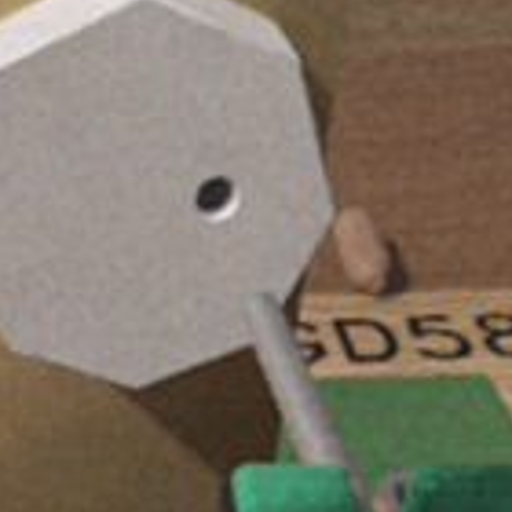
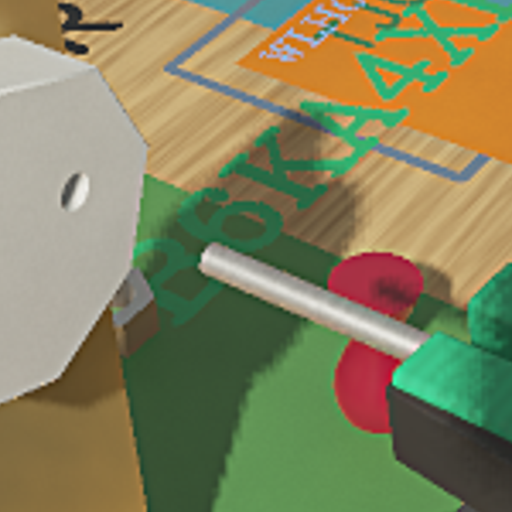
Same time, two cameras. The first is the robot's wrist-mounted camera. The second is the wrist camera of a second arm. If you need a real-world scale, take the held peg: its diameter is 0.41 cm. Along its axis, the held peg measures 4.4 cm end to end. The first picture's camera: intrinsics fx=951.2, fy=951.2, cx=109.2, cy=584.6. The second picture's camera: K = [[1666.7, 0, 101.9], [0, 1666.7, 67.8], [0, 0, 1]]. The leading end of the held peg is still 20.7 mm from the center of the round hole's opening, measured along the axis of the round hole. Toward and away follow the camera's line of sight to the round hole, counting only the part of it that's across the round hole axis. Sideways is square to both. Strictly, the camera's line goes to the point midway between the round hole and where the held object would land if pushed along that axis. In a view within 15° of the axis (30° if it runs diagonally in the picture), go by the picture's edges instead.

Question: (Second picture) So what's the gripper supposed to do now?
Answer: Swing the held peg's rear end 6.2° toward the camera, pivoting on its leading end. Move the held peg 1 mm up in the image and 4 mm toward the camera. Then slide it straight in.
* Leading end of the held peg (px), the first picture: x=259, y=308
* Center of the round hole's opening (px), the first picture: x=216, y=198
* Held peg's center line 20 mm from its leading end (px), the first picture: x=311, y=427
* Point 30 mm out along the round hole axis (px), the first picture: x=262, y=326
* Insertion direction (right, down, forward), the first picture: [-0.07, -0.71, 0.70]
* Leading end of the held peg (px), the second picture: x=209, y=257
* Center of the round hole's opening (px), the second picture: x=75, y=191
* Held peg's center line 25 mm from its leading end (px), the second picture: x=384, y=333
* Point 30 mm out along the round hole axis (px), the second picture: x=257, y=272
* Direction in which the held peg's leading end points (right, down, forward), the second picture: [-0.81, -0.31, 0.50]
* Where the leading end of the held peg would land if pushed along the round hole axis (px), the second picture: x=87, y=203
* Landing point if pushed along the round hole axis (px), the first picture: x=229, y=224

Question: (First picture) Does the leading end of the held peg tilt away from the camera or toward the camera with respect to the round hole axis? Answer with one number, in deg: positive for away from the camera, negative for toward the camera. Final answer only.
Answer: -5.8
